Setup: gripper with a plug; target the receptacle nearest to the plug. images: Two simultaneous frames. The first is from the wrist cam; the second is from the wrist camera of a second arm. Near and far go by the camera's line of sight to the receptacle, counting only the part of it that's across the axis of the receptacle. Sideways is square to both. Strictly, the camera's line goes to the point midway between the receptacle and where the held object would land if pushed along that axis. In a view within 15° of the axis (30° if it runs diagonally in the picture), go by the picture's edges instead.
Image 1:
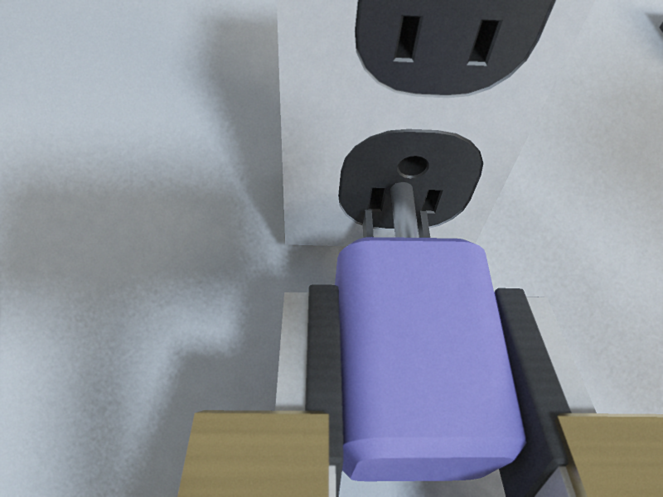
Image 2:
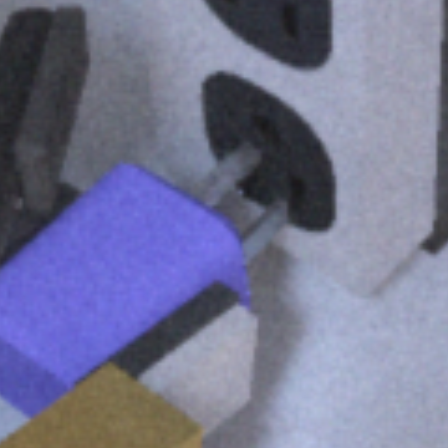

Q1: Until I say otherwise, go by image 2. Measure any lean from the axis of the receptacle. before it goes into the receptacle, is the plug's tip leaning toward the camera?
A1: yes

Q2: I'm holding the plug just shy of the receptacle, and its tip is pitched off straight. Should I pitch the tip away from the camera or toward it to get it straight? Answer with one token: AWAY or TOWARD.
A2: AWAY

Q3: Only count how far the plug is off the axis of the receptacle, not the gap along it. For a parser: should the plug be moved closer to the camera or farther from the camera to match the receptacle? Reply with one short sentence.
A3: It should be moved closer to the camera.

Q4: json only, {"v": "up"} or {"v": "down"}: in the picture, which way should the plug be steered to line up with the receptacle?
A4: {"v": "up"}

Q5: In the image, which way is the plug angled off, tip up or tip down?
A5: Tip up

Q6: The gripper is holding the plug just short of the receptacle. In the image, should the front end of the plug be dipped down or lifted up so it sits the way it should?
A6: down

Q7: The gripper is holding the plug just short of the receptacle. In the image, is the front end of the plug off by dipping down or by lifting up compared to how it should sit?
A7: up
